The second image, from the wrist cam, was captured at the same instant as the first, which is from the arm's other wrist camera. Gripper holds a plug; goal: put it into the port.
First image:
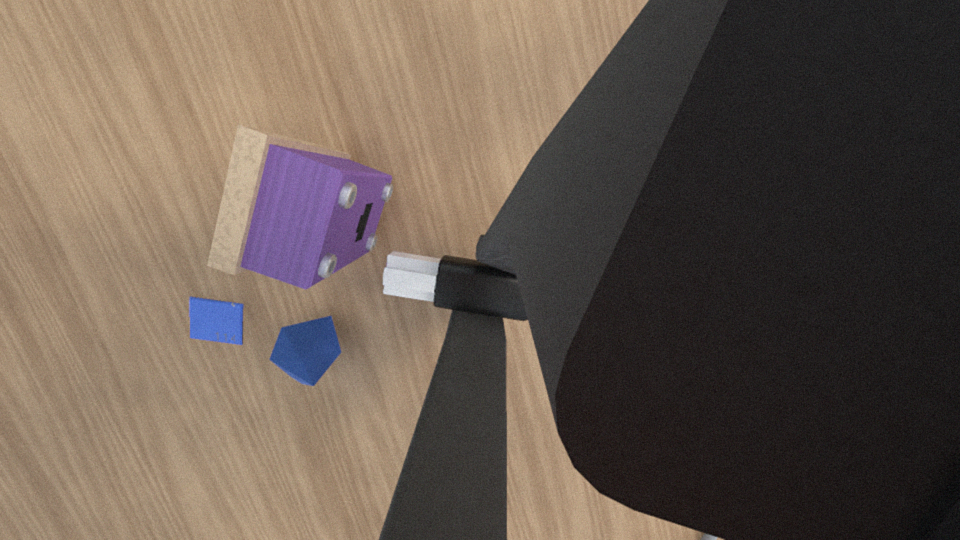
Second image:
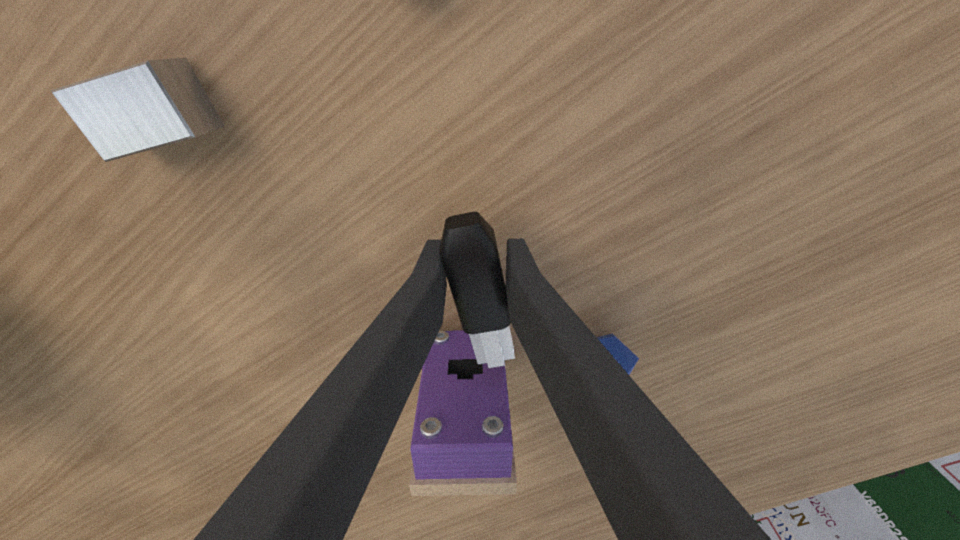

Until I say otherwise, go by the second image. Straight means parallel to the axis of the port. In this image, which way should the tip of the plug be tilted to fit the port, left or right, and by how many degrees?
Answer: Left, 11 degrees

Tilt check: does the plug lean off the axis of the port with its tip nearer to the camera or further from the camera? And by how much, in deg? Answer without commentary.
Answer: 1° further

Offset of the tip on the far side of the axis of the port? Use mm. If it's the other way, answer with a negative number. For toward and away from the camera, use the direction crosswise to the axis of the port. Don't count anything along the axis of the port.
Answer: -6.9

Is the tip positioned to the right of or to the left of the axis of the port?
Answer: right

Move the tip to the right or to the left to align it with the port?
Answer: left
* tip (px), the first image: [388, 271]
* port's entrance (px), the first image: [364, 222]
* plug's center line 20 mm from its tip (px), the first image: [454, 282]
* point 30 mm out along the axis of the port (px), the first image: [456, 256]
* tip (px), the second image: [495, 354]
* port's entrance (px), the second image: [465, 366]
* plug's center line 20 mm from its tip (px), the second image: [483, 305]
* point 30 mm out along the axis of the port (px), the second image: [462, 296]
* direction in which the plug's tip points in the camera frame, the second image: [0.20, 0.82, 0.53]
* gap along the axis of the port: 12.6 mm
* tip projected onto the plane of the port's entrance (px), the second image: [495, 381]
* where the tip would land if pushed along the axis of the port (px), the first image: [346, 257]

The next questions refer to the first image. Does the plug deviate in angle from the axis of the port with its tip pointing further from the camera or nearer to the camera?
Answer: further
